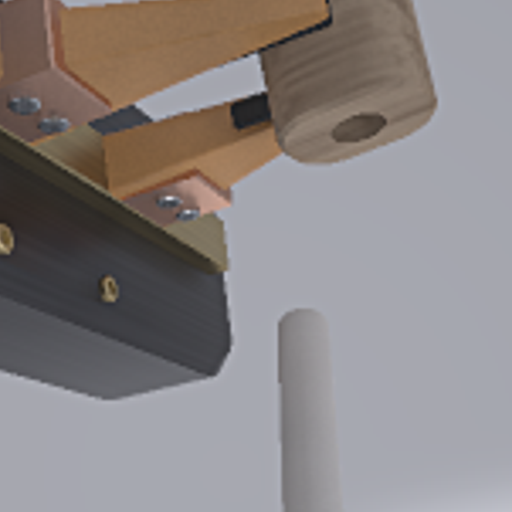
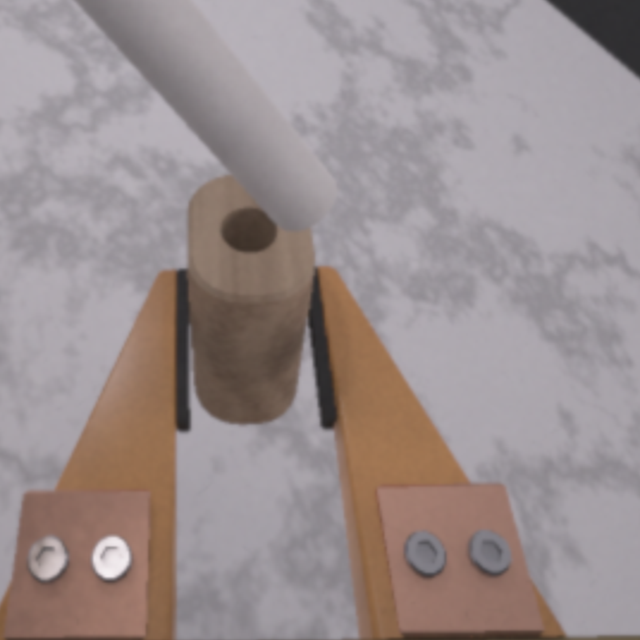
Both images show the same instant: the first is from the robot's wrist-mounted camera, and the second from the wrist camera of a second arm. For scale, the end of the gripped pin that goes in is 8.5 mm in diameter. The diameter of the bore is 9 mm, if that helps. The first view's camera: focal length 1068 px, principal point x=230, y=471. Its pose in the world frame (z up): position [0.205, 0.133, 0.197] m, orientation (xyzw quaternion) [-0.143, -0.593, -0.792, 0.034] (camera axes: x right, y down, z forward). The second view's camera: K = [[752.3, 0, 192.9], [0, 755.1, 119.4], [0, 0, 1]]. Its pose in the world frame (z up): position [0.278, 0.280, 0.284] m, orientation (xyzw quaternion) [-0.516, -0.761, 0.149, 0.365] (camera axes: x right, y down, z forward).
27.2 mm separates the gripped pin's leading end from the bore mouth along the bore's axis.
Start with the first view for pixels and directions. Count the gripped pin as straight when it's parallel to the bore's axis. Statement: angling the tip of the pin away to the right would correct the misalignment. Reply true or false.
false

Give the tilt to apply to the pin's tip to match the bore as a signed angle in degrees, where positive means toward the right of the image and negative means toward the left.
-4°

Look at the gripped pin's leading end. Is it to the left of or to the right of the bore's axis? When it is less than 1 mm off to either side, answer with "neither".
Left

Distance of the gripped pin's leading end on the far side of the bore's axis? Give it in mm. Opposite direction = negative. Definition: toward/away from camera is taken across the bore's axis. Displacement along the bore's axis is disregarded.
9.0

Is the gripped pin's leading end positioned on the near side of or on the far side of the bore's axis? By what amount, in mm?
Far side, 9.0 mm

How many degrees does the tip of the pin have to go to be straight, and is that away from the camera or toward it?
33°, toward the camera

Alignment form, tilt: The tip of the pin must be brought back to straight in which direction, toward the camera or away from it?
The tip must be brought back 33° toward the camera.

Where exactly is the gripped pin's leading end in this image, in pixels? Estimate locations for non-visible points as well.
x=303, y=328

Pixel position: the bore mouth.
x=358, y=128

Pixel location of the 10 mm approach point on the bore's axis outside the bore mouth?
x=371, y=186

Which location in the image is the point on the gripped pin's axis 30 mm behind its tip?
x=310, y=462

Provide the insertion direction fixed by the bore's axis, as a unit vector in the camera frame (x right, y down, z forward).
[-0.19, -0.97, 0.18]

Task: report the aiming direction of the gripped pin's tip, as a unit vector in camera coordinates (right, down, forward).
[0.01, -0.74, 0.67]

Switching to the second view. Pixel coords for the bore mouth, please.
x=248, y=229

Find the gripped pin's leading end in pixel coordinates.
x=304, y=200

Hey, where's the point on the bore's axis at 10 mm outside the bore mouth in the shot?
x=250, y=187

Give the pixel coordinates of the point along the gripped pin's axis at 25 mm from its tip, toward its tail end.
x=179, y=52

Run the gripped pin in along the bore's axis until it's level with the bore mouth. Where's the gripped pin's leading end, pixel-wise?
x=289, y=327

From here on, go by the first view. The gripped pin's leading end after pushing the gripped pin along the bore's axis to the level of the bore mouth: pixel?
x=270, y=176
